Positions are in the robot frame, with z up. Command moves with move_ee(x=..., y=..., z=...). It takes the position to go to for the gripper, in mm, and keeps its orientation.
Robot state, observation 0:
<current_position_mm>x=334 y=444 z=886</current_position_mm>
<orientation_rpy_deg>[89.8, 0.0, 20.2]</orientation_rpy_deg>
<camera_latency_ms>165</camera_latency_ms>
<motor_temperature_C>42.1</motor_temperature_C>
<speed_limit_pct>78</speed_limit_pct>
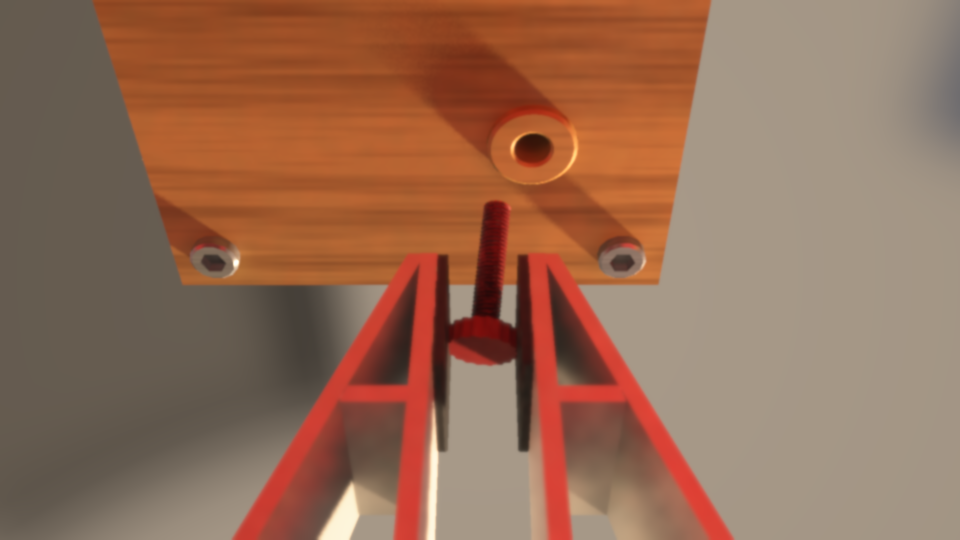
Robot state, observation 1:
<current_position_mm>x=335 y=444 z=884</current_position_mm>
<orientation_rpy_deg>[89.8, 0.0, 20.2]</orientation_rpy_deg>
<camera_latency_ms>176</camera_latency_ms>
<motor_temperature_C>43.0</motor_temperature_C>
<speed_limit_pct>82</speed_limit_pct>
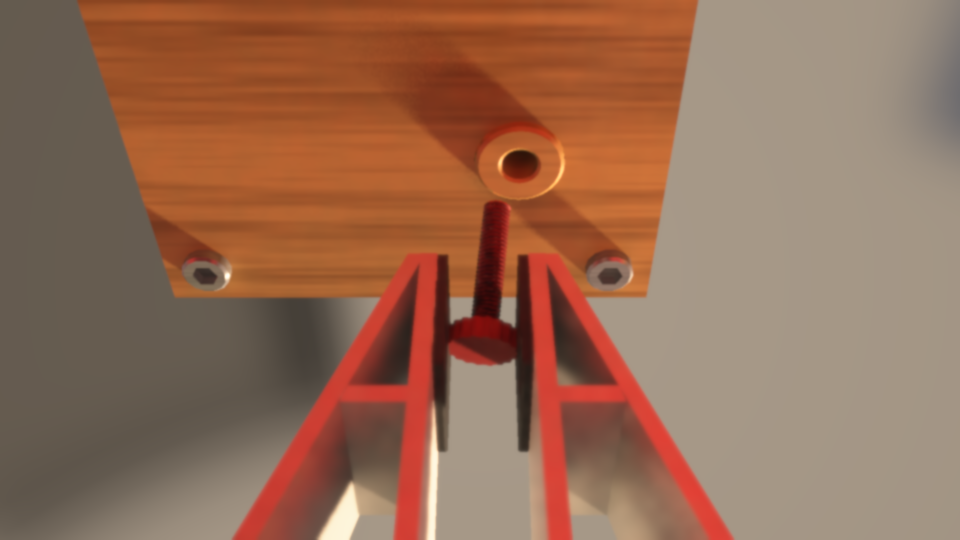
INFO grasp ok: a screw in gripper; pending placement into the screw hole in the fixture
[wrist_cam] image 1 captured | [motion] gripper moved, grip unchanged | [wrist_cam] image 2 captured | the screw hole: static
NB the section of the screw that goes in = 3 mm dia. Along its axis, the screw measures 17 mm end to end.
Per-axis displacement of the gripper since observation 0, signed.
x=1 y=0 z=-2
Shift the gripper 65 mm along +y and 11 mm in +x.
move_ee(x=346, y=509, z=884)
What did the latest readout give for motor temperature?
43.0 C
